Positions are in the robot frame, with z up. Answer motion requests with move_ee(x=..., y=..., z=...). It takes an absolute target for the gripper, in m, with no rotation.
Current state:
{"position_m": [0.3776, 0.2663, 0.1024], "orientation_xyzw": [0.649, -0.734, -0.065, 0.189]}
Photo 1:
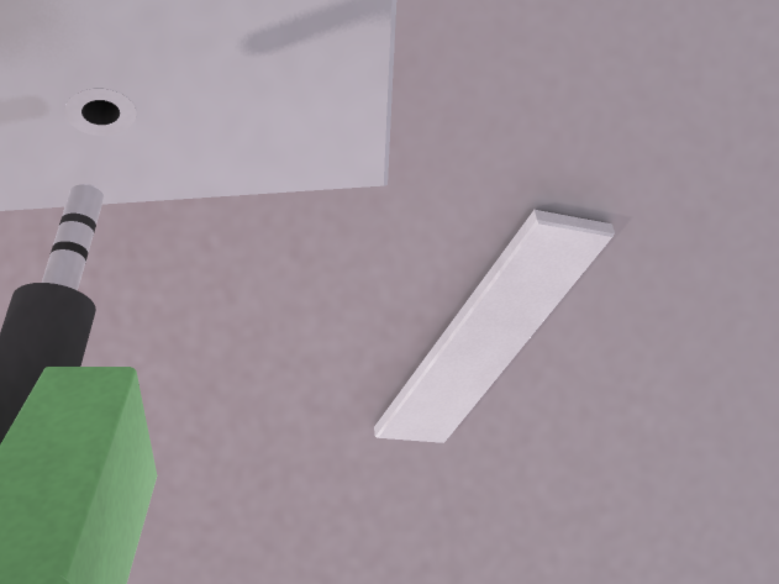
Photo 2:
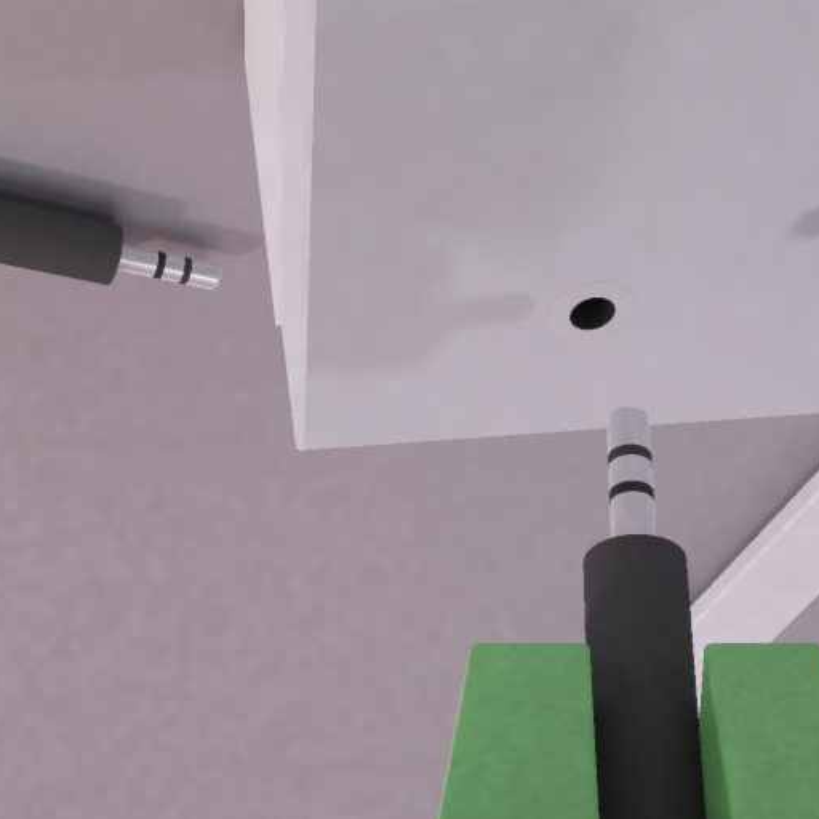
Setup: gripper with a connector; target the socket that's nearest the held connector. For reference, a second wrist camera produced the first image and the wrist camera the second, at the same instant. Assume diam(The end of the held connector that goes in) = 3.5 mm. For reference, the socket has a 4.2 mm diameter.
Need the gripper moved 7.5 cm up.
move_ee(x=0.3776, y=0.2663, z=0.1774)

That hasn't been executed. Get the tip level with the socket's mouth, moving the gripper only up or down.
move_ee(x=0.3776, y=0.2663, z=0.0889)
